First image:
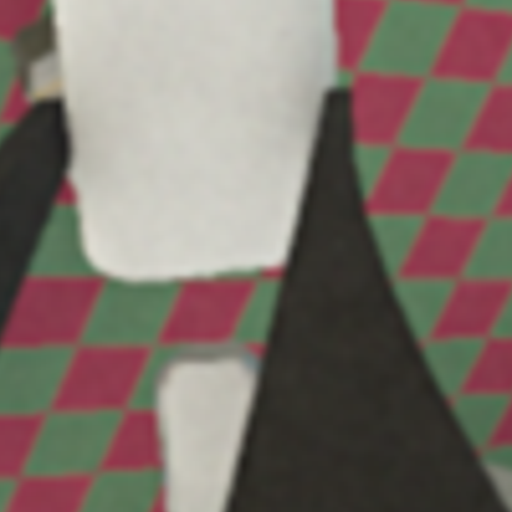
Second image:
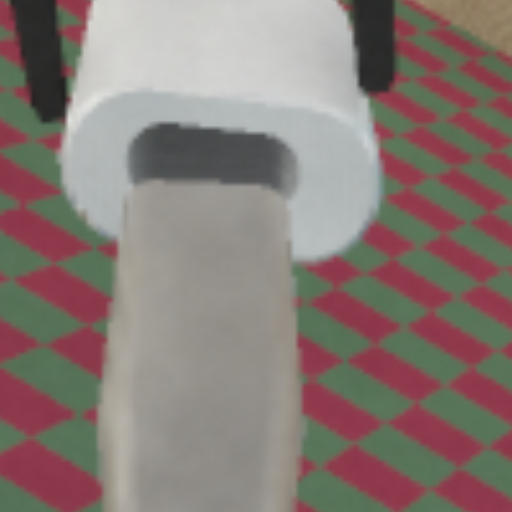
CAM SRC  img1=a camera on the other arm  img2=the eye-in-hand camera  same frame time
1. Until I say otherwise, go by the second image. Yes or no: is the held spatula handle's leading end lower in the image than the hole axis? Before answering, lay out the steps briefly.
Leading end at (206, 200), hole at (213, 168)
Gap along the axis ≈ 17.4 mm
Pushed straight in, it lands at (207, 150)
Its miss has a component of 17.9 px up in the image
Scale that way ≈ 10.42 px/mm
Offset = 17.9 / 10.42 = 1.7 mm
So: no

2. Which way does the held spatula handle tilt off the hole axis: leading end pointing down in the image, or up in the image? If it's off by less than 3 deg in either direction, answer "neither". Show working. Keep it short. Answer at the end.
Leading end at (206, 200)
50 mm back along its center line: (201, 399)
If it were straight, that would be at (203, 391)
The difference has a component of 8.4 px down in the image
At about 13.19 px/mm, that's 8.4 / 13.19 = 0.6 mm
Its tail end leans asin(0.6 / 50) = 1° that way, so its leading end points up in the image
So: neither

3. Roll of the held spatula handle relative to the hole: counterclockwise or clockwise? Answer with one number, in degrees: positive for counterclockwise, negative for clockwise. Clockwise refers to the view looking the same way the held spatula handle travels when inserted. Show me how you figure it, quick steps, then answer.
Across its leading end, its midline runs from (157, 198) to (254, 203)
Matched to the hole, that would run from (158, 195) to (254, 206)
So it's rolled about 4° counterclockwise
So: 4

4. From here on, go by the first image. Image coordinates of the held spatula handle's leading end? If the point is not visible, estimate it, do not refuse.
(210, 352)

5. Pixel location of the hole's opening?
(206, 234)

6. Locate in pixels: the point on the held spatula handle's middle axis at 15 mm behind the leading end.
(217, 438)

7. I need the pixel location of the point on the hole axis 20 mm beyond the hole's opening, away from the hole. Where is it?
(217, 358)

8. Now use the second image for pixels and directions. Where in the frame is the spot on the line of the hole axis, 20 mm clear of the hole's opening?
(213, 227)

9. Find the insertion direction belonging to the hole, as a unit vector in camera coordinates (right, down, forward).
[-0.09, -0.48, 0.87]

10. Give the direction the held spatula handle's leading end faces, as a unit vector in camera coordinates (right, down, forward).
[-0.09, -0.49, 0.87]

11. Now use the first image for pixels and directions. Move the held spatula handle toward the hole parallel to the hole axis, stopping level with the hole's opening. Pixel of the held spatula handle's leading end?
(201, 244)

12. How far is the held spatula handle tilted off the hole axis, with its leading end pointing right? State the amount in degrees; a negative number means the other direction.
0

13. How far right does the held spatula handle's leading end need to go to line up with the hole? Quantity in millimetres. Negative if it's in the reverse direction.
0.7

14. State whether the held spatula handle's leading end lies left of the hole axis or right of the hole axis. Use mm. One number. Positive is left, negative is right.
0.7

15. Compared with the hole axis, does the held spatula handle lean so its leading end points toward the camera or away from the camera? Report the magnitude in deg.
1 deg toward
